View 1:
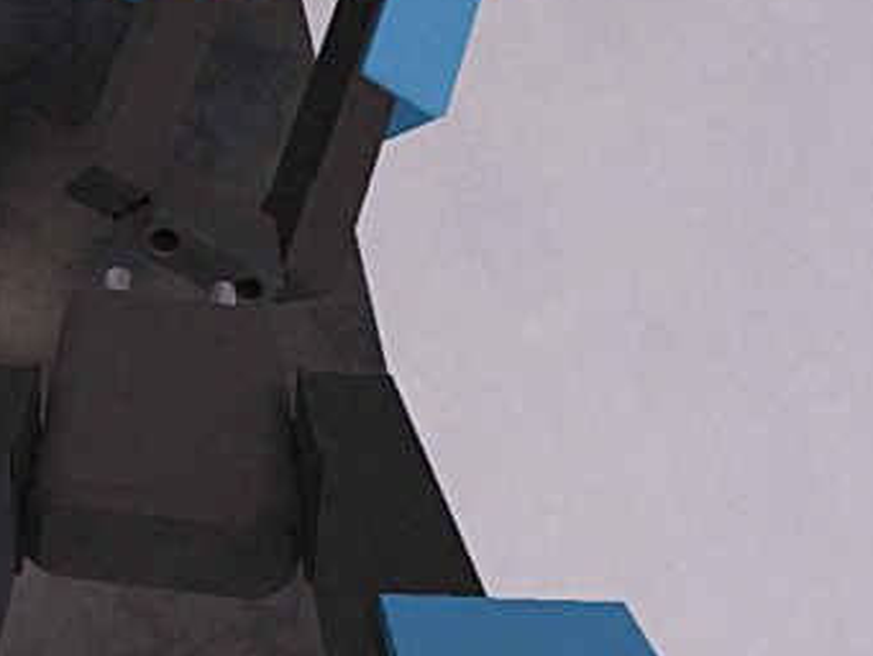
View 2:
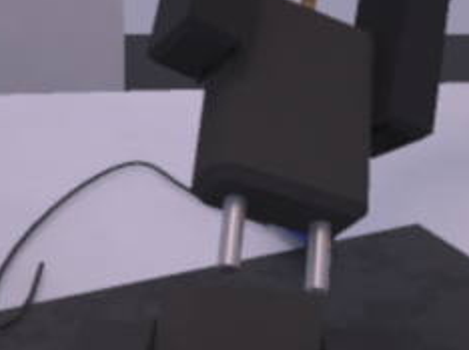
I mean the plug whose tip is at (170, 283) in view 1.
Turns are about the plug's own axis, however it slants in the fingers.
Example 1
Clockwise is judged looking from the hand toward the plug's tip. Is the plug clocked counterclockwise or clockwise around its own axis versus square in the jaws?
clockwise
